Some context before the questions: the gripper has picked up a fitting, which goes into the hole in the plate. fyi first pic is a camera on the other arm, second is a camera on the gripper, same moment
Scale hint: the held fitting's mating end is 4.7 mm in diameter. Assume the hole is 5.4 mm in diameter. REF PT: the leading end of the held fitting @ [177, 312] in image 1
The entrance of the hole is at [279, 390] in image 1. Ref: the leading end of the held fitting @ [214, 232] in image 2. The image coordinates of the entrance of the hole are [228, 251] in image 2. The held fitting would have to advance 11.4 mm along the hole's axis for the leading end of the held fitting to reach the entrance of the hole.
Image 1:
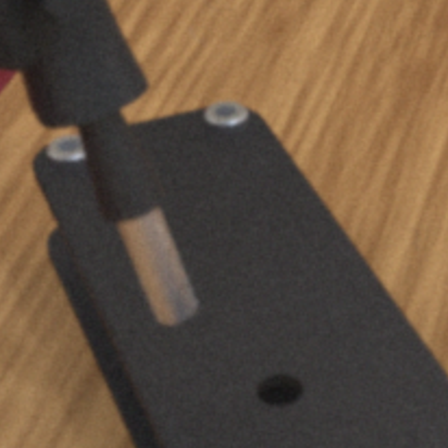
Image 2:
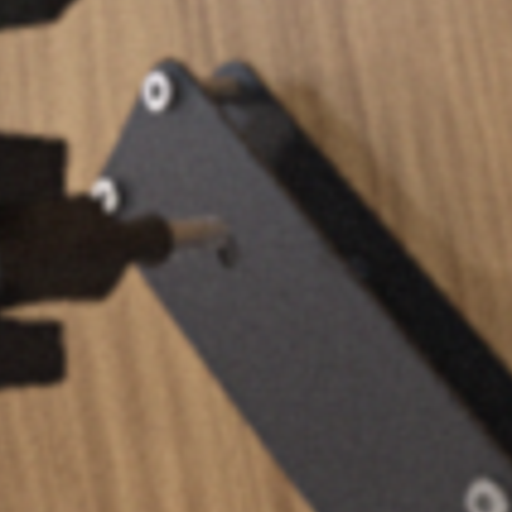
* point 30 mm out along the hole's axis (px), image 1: [268, 173]
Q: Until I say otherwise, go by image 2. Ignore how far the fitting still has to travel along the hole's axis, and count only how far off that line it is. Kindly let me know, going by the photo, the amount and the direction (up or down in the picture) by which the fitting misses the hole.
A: Up, 3.0 mm
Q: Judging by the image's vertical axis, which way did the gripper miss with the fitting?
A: Up
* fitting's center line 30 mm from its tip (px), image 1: [78, 68]
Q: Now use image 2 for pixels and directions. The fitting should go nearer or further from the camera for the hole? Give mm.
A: Further, 10.3 mm.
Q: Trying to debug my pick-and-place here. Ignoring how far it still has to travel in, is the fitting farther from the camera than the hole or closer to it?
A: Closer
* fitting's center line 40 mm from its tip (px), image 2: [14, 256]
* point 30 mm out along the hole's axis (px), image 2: [64, 273]
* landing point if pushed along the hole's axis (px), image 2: [272, 226]
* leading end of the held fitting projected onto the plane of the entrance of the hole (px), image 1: [185, 388]
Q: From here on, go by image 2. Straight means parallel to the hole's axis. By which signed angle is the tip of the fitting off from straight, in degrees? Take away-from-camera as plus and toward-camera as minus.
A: +14.9°
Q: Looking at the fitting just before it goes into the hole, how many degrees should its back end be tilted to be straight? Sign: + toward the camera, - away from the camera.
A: -14.9°
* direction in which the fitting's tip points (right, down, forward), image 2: [0.33, -0.11, 0.94]
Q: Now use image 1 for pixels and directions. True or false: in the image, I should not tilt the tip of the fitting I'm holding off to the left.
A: False
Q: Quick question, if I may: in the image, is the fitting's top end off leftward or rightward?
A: It is off 13.4° leftward.
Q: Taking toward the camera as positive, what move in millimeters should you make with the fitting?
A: 1.7 mm
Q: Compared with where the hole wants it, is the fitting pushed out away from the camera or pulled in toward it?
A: Pushed out
